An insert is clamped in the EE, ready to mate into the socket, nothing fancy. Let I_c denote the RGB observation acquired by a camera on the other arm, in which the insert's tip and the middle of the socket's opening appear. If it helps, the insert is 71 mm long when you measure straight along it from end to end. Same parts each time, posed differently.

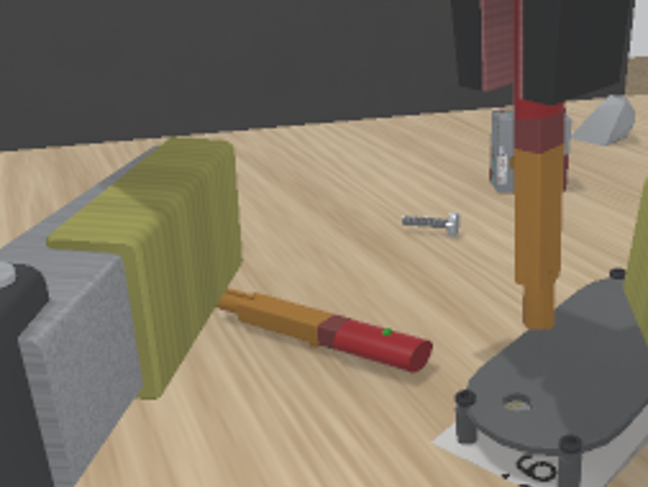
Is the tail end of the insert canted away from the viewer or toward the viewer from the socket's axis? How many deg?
0°
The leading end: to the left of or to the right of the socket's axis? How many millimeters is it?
right, 4 mm
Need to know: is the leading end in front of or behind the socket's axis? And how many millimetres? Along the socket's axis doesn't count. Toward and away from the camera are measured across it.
behind, 7 mm
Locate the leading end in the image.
[536, 323]
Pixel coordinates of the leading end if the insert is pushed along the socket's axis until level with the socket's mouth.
[535, 382]
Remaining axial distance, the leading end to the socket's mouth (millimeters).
16 mm

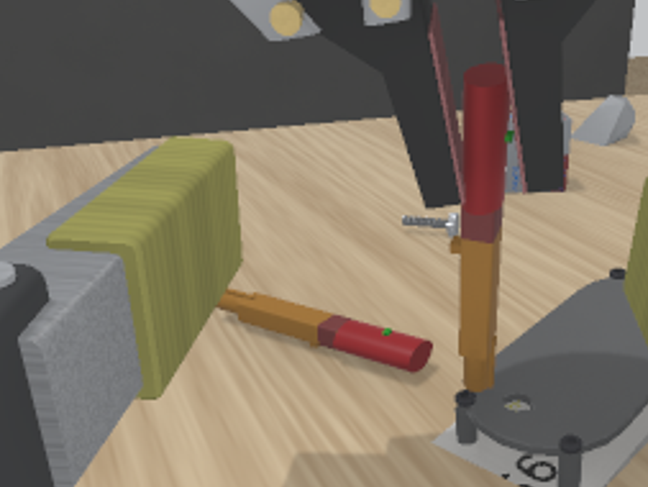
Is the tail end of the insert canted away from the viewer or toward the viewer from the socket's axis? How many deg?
toward, 6°
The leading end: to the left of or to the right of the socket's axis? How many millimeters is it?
left, 9 mm
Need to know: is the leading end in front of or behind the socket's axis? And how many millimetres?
behind, 4 mm
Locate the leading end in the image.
[476, 383]
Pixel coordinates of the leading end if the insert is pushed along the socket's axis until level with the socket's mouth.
[476, 391]
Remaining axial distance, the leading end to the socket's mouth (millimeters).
2 mm

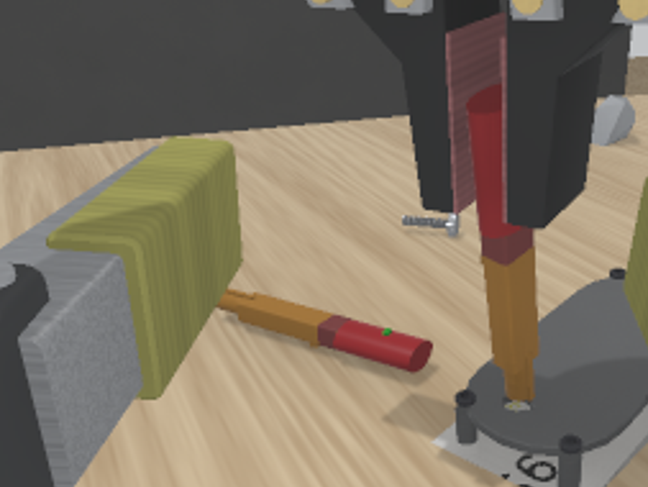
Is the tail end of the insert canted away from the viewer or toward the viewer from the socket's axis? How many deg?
toward, 11°
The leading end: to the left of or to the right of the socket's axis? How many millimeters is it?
0 mm
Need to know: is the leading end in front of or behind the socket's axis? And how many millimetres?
behind, 1 mm
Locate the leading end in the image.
[518, 391]
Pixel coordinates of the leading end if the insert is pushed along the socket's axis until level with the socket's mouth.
[518, 397]
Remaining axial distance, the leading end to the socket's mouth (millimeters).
2 mm

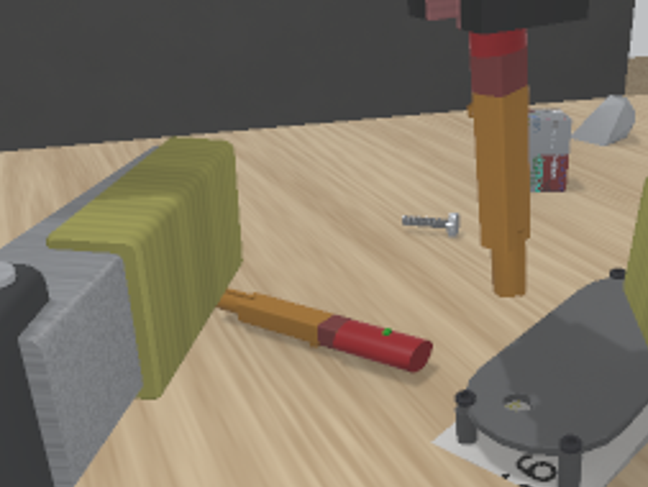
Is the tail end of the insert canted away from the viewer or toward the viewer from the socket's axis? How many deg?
toward, 2°
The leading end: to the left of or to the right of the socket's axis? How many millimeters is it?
left, 2 mm
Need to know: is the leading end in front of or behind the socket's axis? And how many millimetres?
in front, 3 mm
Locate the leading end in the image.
[507, 290]
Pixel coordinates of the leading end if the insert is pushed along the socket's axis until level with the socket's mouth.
[508, 408]
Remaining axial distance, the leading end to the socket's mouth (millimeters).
30 mm
